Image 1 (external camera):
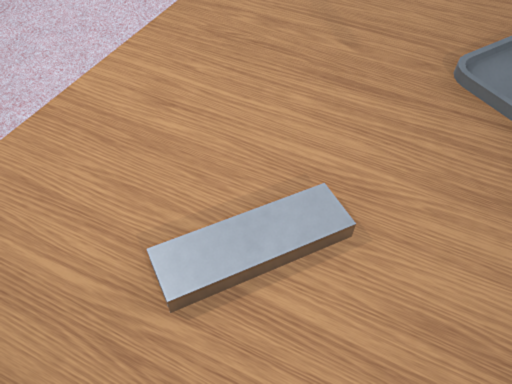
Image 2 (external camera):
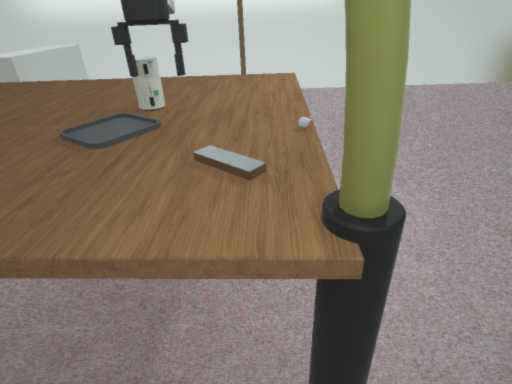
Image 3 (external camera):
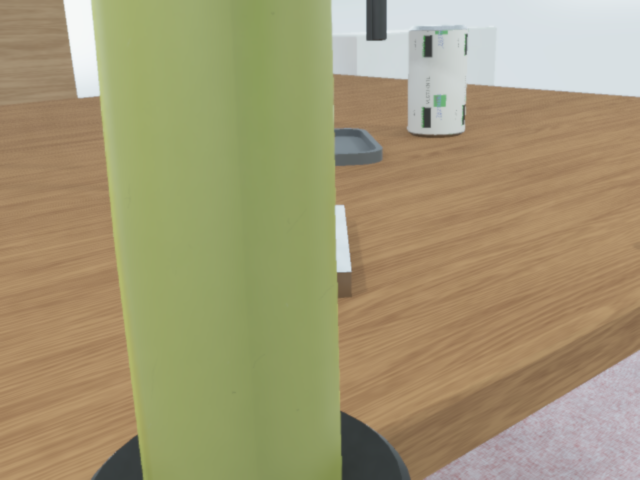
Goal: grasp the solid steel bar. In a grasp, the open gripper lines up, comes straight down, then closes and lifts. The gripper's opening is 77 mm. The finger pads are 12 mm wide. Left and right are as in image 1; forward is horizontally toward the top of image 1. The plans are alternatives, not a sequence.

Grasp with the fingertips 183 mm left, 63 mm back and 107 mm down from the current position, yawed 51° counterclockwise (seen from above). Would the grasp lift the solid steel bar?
Yes.

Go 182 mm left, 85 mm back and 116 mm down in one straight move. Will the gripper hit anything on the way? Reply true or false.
true

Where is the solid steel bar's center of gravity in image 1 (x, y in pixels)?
(254, 242)

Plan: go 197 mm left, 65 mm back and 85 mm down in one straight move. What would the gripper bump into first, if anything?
Nothing

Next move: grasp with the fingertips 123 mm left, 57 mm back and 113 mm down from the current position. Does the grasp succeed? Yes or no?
No

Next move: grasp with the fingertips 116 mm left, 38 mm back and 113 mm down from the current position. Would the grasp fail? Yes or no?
Yes

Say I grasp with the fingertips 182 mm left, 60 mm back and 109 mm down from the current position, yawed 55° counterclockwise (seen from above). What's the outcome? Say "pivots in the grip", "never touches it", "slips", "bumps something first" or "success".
success

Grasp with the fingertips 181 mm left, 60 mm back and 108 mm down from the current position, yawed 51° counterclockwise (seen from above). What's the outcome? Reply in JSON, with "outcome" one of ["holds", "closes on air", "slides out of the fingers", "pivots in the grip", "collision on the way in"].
{"outcome": "holds"}

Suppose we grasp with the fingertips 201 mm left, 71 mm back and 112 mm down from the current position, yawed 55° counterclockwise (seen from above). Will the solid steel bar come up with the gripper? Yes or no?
Yes

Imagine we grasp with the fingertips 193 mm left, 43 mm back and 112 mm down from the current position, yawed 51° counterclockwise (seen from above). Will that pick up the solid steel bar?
No.

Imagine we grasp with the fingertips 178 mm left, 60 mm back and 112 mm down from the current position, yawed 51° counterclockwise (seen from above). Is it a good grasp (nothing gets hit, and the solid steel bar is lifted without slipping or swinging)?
Yes

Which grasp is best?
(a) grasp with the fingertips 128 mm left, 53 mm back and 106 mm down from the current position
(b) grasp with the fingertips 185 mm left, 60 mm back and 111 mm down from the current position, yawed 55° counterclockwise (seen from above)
(b)

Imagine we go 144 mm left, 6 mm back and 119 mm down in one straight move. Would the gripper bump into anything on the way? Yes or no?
Yes
